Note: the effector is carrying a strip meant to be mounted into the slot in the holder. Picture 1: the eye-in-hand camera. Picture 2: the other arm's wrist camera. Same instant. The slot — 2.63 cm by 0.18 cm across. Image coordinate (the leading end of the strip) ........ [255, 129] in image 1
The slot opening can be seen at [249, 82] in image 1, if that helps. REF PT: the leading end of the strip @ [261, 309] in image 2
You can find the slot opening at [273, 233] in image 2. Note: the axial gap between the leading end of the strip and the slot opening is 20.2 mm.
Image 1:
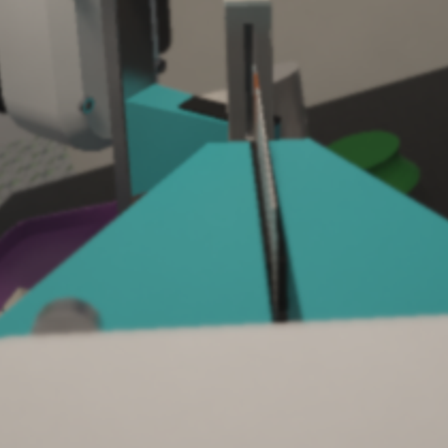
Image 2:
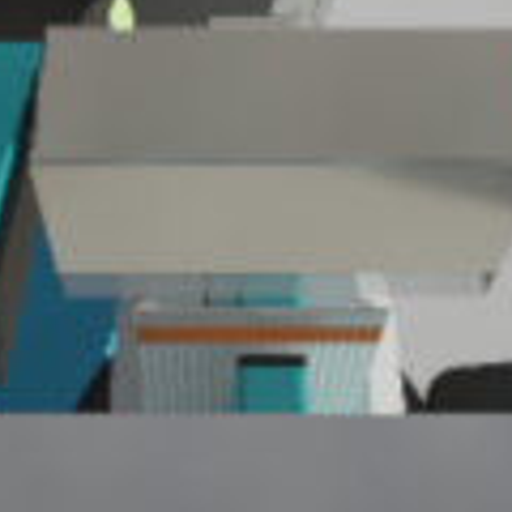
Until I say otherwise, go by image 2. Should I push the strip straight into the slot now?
Yes. It's lined up and straight, so guide it straight in.
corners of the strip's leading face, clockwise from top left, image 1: [252, 68], [255, 67], [258, 188], [255, 188]
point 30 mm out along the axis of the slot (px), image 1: [259, 156]
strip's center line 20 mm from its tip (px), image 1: [262, 194]
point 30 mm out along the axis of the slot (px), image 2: [262, 340]
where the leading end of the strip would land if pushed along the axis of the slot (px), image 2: [268, 233]
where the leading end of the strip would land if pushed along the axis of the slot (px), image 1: [249, 84]
